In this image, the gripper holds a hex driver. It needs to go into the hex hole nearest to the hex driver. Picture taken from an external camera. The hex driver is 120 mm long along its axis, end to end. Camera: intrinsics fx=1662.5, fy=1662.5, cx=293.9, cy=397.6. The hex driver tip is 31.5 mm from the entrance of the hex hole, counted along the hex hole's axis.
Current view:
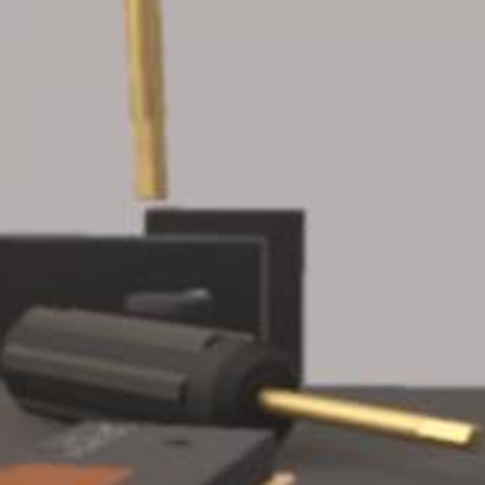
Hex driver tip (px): (152, 199)
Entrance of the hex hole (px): (181, 442)
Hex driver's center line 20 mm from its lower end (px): (144, 39)
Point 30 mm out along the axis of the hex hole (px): (181, 211)
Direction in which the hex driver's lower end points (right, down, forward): [0.04, 0.99, 0.14]
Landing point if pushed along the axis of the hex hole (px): (153, 444)
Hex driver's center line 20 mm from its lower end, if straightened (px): (152, 38)
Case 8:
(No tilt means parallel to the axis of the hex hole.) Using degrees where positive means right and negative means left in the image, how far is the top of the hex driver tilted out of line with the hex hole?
-3°
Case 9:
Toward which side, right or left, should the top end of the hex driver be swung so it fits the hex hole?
right
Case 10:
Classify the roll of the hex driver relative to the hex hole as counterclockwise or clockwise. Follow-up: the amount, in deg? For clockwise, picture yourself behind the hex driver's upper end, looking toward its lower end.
Hard to tell from this view: somewhere between 13° counterclockwise and 53° counterclockwise. A closer look or another angle would help.
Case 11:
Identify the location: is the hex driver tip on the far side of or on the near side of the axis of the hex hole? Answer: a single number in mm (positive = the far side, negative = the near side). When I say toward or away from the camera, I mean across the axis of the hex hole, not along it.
-1.4
